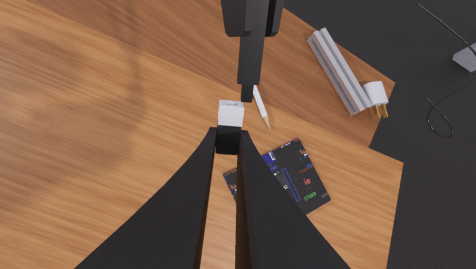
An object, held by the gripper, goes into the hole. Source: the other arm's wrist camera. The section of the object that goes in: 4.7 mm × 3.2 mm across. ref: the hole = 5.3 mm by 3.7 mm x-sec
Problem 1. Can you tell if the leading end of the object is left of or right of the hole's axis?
Right

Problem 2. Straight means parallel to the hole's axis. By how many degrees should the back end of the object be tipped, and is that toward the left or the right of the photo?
2°, toward the right.

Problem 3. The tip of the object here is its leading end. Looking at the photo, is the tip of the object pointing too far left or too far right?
It's pointing too far right.

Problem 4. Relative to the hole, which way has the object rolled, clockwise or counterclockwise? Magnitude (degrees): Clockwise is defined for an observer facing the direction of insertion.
Unclear from this view: somewhere between 36° clockwise and 6° counterclockwise. I'd look again from closer, or from another side.

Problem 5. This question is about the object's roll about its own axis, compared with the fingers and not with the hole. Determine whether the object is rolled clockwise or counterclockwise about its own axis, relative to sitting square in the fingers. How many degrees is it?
Hard to tell from this view: probably between 56° clockwise and 13° clockwise. I'd look again from closer, or from another side.

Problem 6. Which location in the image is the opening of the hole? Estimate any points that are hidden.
(231, 103)

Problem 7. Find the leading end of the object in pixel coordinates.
(246, 101)

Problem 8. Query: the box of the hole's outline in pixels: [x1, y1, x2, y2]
[225, 101, 237, 105]

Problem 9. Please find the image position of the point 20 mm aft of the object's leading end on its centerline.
(250, 53)

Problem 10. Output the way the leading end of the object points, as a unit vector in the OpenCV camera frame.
[-0.08, 0.90, 0.43]

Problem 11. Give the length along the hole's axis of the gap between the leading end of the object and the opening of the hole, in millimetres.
2.3

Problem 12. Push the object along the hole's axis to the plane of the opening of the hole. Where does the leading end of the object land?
(245, 106)

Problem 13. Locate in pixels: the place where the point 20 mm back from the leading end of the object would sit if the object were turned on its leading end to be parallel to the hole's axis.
(252, 53)

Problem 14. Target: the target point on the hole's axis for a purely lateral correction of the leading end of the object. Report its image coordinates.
(232, 98)
